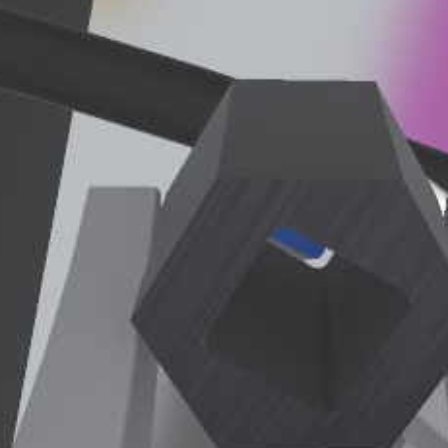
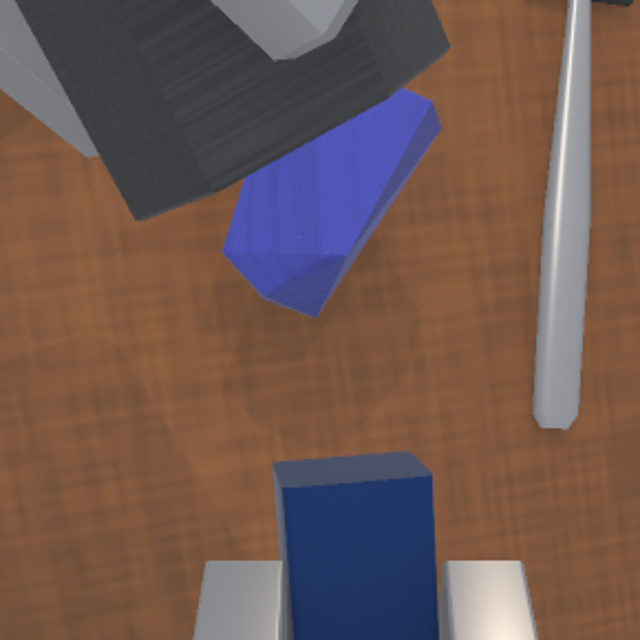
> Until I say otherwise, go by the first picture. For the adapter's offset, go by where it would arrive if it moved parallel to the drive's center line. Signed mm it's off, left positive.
3.0 mm

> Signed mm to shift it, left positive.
-3.0 mm

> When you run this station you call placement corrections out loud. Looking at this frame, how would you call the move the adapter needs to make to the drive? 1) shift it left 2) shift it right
2

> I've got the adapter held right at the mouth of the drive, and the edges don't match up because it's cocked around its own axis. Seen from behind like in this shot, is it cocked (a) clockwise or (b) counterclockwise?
a

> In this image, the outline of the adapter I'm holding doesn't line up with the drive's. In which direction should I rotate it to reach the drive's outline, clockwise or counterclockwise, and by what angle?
Counterclockwise, 3°.

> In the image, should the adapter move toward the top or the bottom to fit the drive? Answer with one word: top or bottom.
top

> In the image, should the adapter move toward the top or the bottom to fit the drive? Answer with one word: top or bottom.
top

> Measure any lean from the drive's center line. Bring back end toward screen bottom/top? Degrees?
Toward screen top, 23°

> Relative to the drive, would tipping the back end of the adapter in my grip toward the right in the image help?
Yes

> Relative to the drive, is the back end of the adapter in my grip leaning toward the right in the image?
No

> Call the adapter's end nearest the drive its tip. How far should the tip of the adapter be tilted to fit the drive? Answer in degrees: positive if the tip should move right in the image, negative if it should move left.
-6°
